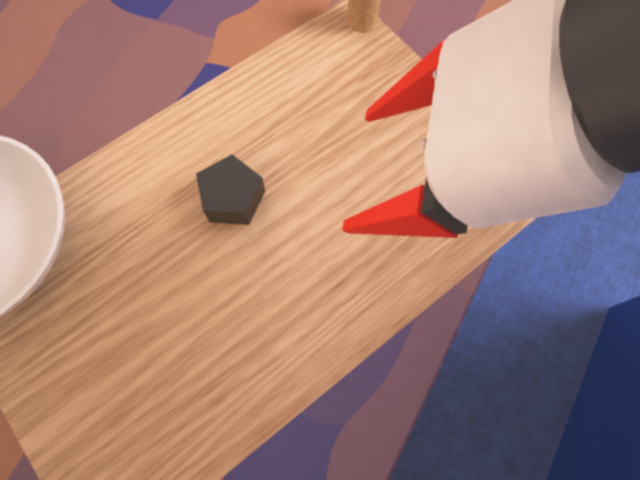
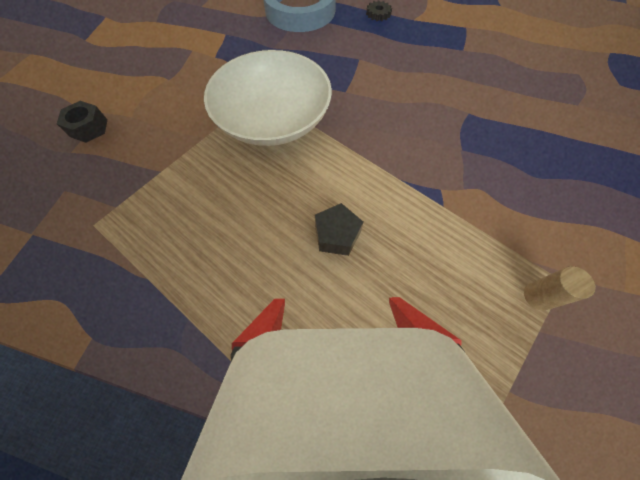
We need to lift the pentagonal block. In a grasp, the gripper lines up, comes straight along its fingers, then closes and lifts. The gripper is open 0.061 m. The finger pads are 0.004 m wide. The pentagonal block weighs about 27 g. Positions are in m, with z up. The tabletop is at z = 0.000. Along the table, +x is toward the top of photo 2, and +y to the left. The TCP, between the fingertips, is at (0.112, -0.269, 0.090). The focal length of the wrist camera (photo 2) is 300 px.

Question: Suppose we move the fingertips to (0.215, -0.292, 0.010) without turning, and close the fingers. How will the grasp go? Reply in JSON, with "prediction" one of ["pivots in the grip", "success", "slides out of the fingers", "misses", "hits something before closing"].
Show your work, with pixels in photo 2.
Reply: Open fingertips: (322, 215) and (385, 214)
Their height above the table: 0.010 m
Way in: a finger hits the pentagonal block at (317, 220).
Answer: {"prediction": "hits something before closing"}
